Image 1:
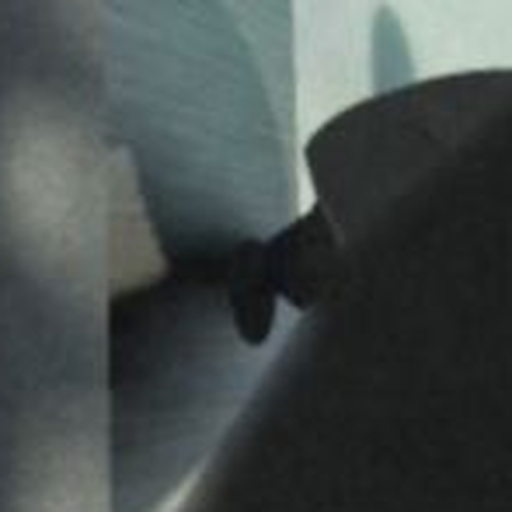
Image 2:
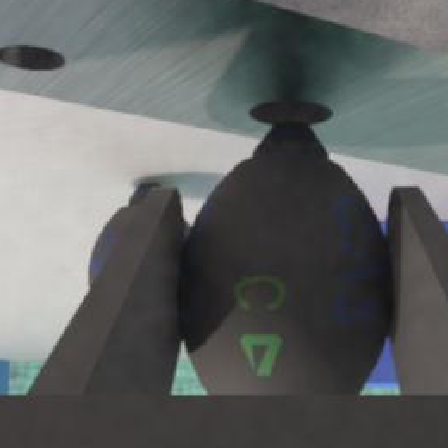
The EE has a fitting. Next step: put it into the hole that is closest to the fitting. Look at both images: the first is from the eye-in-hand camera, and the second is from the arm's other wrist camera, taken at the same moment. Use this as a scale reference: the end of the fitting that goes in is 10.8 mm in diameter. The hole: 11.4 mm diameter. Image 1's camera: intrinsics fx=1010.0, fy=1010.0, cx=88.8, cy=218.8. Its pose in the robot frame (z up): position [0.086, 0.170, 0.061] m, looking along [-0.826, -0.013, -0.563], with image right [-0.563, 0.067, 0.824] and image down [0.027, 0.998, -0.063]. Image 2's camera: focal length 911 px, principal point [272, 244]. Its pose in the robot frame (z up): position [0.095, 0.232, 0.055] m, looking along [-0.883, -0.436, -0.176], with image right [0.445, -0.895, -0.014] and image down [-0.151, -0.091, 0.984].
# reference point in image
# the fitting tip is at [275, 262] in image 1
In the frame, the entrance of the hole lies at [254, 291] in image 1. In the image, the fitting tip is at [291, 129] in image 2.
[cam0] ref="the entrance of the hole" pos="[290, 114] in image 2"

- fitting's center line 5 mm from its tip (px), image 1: [319, 263]
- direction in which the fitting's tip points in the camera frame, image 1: [-0.78, -0.01, 0.63]
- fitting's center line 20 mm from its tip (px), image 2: [286, 267]
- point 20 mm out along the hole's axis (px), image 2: [289, 260]
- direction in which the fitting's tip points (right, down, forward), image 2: [0.04, -0.96, 0.28]
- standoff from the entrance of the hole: 0.5 mm
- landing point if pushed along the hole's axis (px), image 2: [291, 126]
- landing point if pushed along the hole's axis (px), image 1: [271, 262]
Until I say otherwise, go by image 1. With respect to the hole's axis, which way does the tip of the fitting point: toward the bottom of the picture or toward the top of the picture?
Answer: up
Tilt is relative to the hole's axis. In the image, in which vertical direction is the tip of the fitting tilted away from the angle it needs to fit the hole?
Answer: Up
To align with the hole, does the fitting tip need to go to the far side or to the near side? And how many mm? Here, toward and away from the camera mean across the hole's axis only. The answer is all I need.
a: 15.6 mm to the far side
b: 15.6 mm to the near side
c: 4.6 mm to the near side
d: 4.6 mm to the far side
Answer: c
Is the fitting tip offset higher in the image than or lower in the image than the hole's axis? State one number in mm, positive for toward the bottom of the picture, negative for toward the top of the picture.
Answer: -3.0
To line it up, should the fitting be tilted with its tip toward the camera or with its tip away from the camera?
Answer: Tilt it 4° with its tip toward the camera.
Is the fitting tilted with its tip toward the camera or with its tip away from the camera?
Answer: It's tilted 4° with its tip away from the camera.
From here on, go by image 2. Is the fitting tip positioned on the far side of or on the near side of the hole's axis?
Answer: far side
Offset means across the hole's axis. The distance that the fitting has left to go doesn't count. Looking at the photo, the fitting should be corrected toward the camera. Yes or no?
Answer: Yes
